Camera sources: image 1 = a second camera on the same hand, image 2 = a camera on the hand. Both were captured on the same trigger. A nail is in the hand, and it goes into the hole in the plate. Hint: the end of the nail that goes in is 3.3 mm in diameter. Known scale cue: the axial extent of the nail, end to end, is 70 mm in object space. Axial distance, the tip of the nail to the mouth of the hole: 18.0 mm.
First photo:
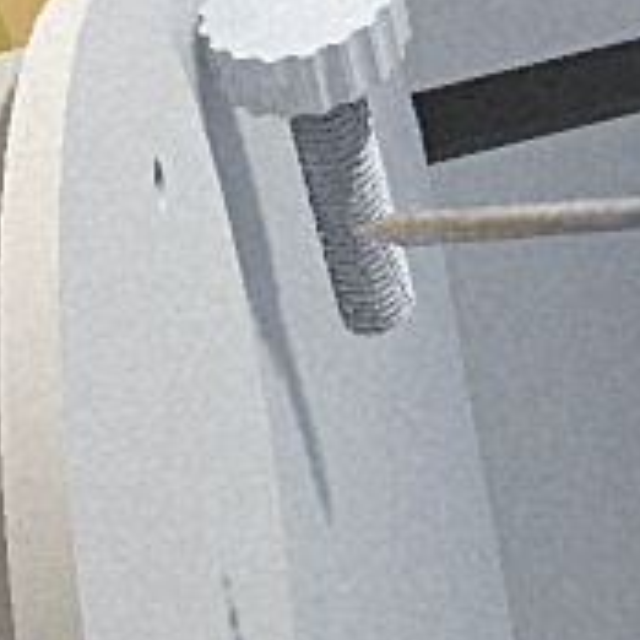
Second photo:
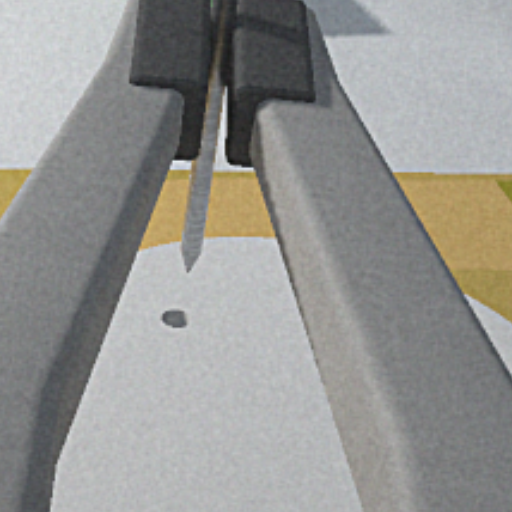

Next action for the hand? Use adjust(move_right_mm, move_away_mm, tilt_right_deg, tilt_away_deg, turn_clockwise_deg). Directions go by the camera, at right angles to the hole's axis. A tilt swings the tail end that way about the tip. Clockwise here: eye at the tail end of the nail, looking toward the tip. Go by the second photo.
adjust(-1.4, 11.5, -2, 11, 0)
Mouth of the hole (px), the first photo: (160, 185)
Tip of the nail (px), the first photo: (351, 232)
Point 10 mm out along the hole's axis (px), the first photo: (262, 160)
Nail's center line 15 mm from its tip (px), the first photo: (512, 220)
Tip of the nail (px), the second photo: (188, 271)
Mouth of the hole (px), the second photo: (176, 318)
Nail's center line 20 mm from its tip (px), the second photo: (200, 176)
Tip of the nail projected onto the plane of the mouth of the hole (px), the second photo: (180, 363)
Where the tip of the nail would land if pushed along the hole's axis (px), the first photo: (157, 281)
